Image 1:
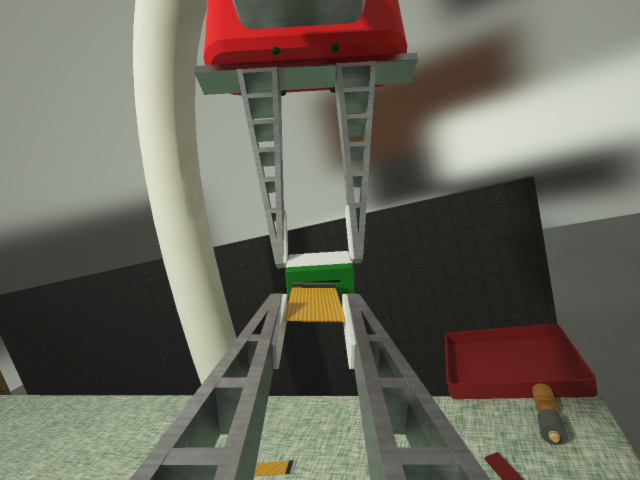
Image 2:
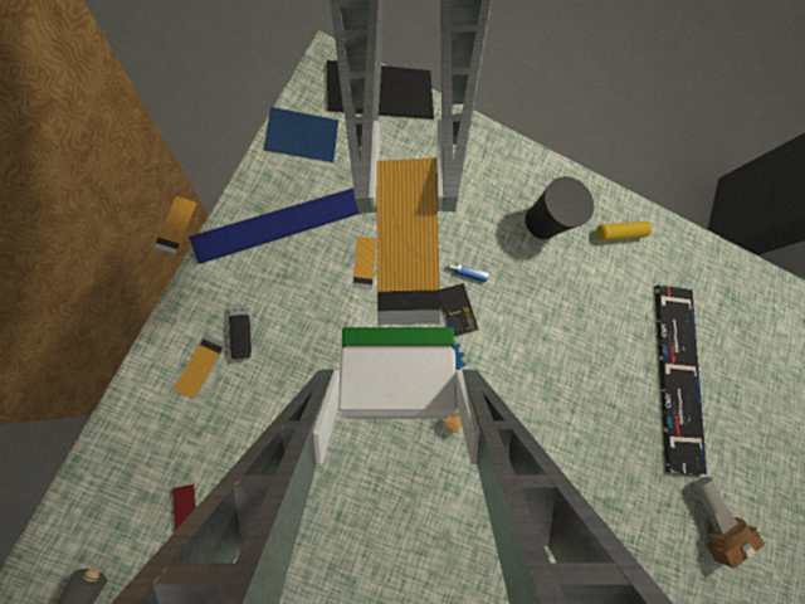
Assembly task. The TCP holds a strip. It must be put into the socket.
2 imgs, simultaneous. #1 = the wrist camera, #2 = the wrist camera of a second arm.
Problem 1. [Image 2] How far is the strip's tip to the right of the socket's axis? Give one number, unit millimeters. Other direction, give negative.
+3.1
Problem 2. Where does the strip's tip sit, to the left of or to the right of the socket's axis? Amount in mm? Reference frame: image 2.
3.1 mm right
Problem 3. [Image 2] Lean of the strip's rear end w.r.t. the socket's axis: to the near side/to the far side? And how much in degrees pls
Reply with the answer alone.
12° to the near side
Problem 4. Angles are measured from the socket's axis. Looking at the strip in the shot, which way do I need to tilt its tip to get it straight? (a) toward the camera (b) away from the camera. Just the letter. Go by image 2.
a
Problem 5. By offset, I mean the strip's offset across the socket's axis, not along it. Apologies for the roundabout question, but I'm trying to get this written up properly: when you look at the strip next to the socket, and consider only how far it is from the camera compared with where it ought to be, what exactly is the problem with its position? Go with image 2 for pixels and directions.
It's too close to the camera
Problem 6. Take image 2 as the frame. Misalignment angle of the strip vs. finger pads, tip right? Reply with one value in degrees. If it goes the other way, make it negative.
+1
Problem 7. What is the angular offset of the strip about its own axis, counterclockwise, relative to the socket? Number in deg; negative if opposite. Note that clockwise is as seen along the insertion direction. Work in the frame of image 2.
-5
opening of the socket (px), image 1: [320, 282]
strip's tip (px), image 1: [313, 283]
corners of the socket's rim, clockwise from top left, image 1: [299, 282], [341, 280], [341, 282], [299, 285]
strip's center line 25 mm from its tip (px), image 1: [314, 297]
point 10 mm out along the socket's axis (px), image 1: [321, 292]
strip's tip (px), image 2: [408, 324]
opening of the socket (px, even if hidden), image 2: [398, 333]
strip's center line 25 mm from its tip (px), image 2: [407, 241]
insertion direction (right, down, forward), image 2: [0.00, 0.94, -0.34]
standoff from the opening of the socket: 2.5 mm
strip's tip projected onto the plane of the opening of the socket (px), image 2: [408, 332]
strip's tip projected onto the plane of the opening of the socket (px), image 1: [313, 281]
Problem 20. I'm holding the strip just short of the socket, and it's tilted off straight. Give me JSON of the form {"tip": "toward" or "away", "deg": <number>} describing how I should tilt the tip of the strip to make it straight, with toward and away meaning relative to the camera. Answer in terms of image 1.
{"tip": "toward", "deg": 12}
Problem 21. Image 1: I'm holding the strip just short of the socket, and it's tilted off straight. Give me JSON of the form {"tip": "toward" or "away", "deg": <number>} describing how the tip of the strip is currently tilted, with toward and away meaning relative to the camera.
{"tip": "away", "deg": 12}
